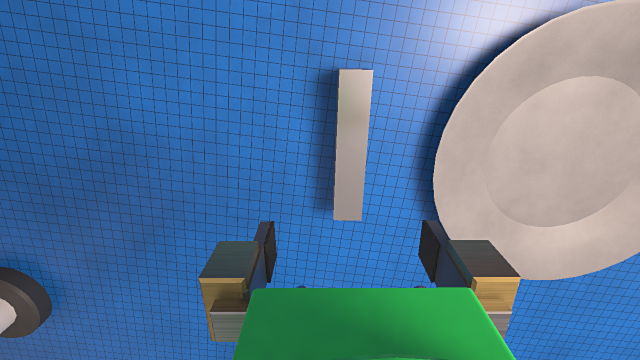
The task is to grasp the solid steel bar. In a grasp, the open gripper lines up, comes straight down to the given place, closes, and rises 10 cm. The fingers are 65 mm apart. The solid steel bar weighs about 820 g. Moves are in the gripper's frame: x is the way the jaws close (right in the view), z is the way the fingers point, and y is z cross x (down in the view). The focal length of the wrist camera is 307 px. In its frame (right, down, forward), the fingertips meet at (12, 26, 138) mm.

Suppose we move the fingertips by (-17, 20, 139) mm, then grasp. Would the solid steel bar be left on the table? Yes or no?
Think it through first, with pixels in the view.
Open fingertips: (280, 171) and (352, 170)
Their height above the table: 20 mm
Way in: a finger hits the solid steel bar at (355, 165).
Answer: Yes

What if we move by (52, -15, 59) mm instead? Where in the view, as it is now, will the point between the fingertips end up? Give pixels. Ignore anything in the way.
(427, 162)

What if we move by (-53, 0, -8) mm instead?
(225, 249)
